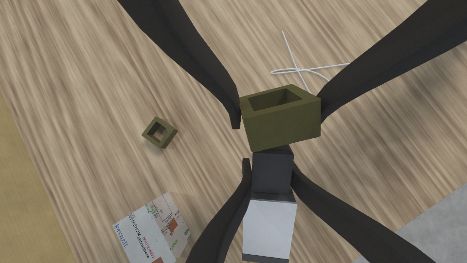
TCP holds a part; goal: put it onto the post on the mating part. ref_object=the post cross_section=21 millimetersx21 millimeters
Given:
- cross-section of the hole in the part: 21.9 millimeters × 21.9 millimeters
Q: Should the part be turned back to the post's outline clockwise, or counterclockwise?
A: clockwise
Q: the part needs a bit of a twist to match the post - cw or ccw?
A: cw
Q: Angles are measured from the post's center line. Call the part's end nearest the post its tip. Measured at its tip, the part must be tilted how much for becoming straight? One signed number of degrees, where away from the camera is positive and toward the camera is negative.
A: -12°
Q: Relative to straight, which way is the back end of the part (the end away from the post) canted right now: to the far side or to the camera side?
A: Camera side
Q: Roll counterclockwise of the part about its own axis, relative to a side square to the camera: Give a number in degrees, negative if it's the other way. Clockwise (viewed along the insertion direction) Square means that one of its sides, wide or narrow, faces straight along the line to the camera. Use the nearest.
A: 13
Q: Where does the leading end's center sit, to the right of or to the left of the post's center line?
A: right
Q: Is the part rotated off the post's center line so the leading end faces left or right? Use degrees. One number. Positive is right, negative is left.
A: 11
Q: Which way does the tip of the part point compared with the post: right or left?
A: Right
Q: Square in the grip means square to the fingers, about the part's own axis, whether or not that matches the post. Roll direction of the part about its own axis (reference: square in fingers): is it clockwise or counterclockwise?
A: counterclockwise
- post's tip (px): (271, 142)
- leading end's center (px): (276, 129)
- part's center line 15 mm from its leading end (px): (272, 103)
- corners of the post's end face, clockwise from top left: (256, 136), (284, 137), (289, 149), (256, 147)
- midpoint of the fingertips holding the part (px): (271, 123)
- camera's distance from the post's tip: 9.7 cm
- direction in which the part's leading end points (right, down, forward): [0.24, 0.86, 0.45]
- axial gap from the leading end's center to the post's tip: 8.5 mm
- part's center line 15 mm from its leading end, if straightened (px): (278, 101)
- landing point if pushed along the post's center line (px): (274, 143)
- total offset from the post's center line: 2.2 mm
